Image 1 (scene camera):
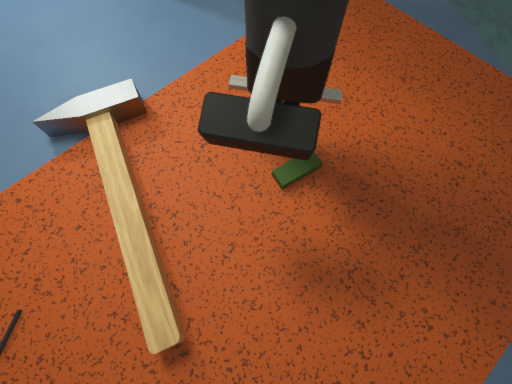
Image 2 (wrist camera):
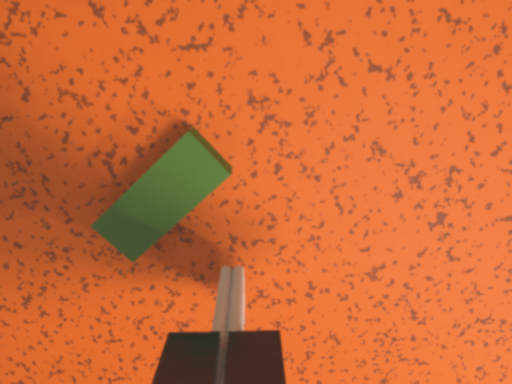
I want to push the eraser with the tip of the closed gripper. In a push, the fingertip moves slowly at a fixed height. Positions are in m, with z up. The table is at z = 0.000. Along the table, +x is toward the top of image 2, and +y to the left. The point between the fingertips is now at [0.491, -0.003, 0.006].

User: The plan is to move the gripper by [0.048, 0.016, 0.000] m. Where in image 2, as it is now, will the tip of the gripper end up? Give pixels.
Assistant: [185, 169]

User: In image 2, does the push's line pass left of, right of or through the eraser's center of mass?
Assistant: Right of it

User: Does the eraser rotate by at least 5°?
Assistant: Yes.

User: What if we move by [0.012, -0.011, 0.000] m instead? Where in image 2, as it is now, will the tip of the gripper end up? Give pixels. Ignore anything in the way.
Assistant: [259, 257]
